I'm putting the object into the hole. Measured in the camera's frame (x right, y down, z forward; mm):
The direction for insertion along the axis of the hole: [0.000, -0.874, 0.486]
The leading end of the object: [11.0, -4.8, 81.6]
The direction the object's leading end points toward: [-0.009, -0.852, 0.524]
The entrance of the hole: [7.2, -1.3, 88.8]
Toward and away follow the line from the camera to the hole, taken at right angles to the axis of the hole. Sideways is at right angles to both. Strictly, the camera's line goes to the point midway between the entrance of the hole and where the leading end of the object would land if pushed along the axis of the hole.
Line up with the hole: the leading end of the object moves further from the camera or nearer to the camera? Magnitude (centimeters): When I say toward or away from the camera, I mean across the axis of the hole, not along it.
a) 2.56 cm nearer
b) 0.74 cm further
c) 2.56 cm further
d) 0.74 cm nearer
b
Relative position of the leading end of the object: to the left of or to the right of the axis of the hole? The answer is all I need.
Right
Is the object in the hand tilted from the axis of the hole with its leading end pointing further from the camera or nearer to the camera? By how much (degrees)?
2 deg further
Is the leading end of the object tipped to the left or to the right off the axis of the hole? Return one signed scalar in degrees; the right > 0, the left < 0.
-1
